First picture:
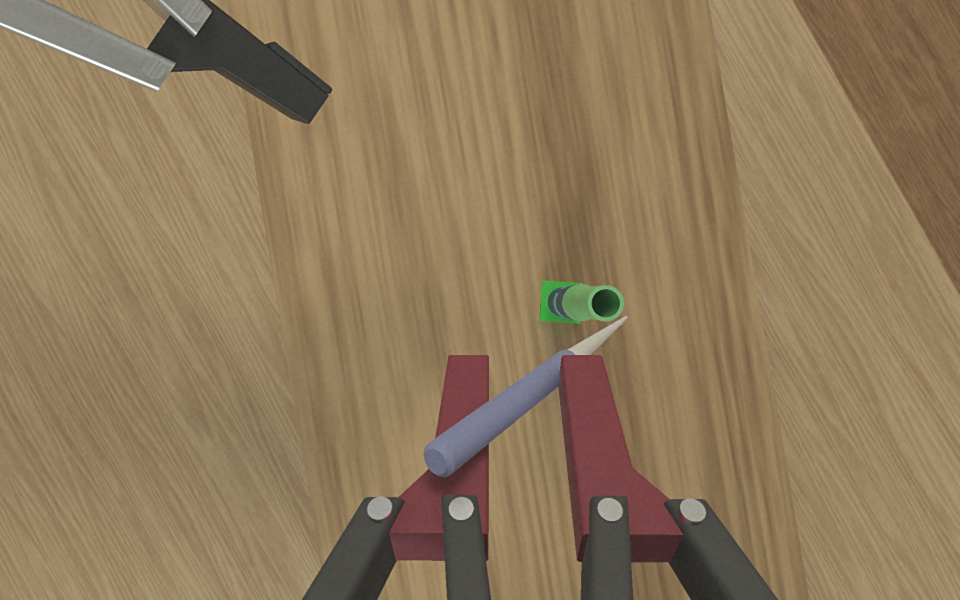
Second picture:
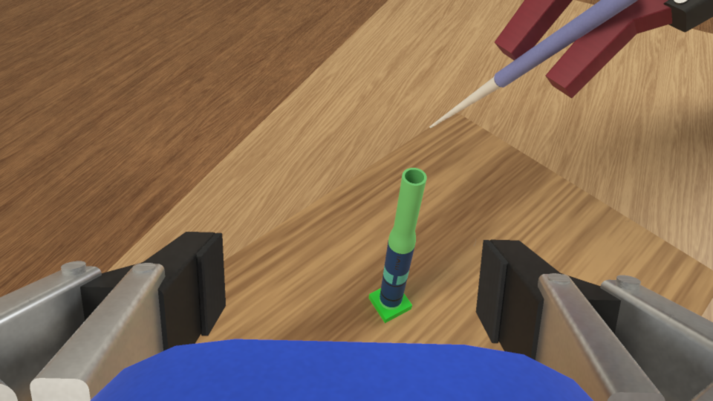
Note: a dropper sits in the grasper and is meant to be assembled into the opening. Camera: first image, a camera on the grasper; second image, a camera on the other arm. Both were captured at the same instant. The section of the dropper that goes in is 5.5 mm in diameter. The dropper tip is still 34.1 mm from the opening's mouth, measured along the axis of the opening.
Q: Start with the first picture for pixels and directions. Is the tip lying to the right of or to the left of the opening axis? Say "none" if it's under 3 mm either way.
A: none
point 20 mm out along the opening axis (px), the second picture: (419, 150)
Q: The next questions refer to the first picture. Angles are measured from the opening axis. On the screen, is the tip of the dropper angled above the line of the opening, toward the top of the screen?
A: Yes
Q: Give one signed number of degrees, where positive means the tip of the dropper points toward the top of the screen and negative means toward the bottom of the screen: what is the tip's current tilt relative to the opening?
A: 12.9
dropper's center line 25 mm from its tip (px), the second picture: (464, 104)
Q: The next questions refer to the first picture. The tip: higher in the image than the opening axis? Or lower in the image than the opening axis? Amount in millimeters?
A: 4.6 mm lower
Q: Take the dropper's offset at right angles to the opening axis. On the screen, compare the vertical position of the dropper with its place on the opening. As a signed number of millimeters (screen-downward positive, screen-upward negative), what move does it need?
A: -4.6 mm
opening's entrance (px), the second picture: (414, 176)
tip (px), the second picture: (430, 127)
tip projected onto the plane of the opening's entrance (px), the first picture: (605, 315)
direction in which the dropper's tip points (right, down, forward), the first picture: [0.53, -0.22, 0.82]
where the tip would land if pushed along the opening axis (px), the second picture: (420, 173)
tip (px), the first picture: (625, 317)
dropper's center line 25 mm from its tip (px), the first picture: (598, 338)
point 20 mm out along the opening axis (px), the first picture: (616, 303)
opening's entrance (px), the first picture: (605, 303)
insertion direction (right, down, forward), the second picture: [-0.04, 0.65, 0.76]
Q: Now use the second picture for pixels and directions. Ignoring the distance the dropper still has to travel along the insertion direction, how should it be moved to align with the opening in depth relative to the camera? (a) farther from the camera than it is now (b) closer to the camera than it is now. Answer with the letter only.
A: b
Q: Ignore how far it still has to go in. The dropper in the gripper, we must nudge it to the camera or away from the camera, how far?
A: To the camera, 3.4 mm.
